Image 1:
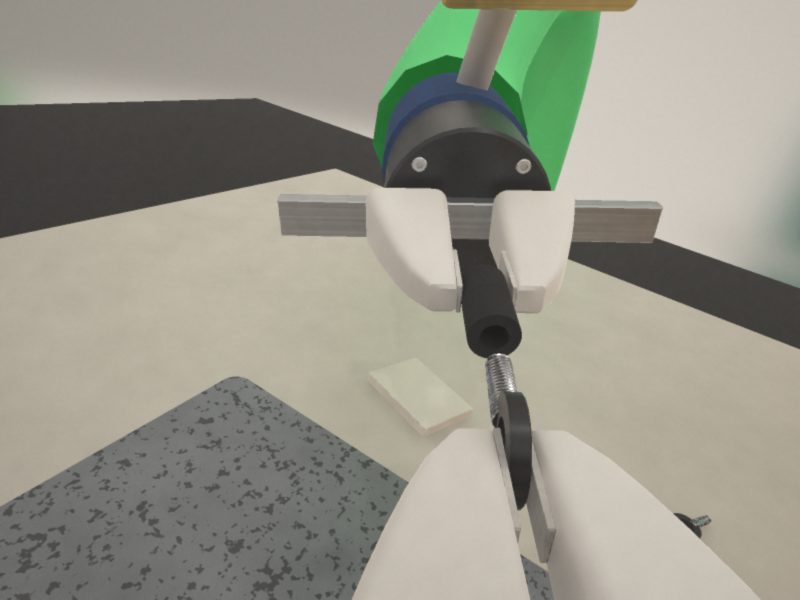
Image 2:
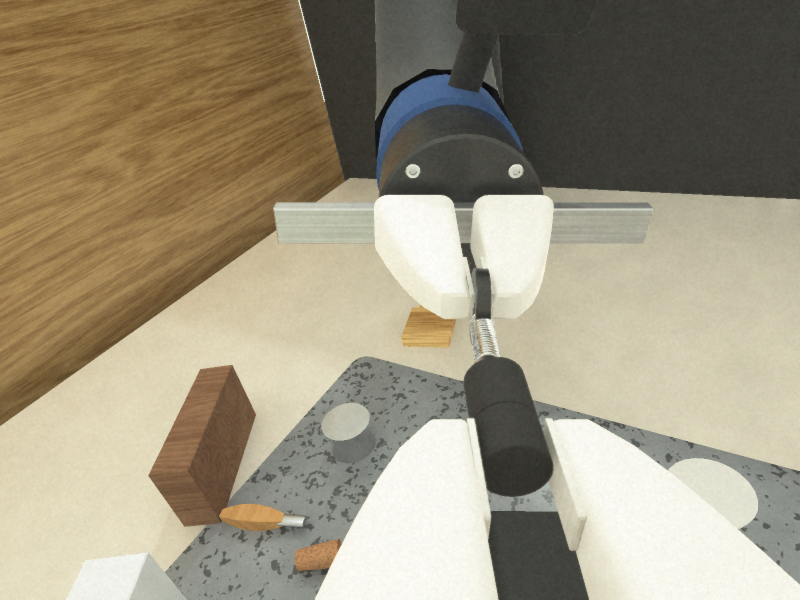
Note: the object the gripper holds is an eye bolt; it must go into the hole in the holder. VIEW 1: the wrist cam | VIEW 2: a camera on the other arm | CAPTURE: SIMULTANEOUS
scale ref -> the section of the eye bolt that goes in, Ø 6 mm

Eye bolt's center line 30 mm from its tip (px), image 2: (477, 295)
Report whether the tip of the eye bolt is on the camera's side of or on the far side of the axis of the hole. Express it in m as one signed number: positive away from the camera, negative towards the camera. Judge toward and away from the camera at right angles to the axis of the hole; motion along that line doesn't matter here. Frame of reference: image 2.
0.001
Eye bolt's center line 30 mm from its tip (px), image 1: (514, 474)
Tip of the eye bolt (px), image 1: (498, 363)
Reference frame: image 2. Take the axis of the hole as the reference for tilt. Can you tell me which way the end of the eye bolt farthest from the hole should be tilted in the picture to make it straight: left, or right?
Left
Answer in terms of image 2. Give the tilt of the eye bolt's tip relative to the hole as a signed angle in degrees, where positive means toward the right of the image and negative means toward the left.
-2.9°
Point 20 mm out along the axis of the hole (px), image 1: (508, 397)
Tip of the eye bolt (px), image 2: (487, 364)
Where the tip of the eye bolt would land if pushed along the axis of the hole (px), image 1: (493, 342)
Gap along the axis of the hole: 0.008 m
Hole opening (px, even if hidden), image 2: (493, 381)
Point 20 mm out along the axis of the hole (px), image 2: (481, 327)
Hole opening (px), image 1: (494, 337)
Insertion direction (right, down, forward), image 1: [0.02, -0.53, 0.84]
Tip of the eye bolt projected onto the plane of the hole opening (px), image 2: (493, 386)
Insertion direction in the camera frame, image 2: [0.00, 0.51, -0.86]
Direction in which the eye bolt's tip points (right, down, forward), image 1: [0.07, -0.53, 0.84]
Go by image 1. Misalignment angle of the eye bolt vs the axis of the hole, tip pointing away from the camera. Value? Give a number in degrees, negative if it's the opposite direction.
1.0
